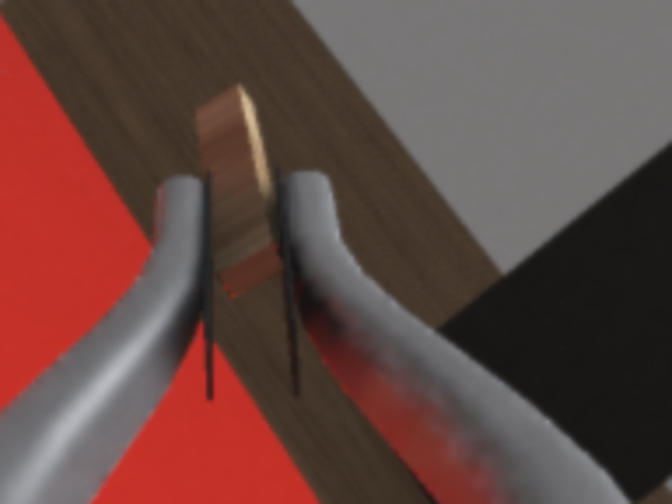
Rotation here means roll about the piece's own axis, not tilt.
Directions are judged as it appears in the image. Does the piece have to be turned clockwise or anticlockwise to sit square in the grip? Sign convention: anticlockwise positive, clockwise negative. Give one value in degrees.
-28.6
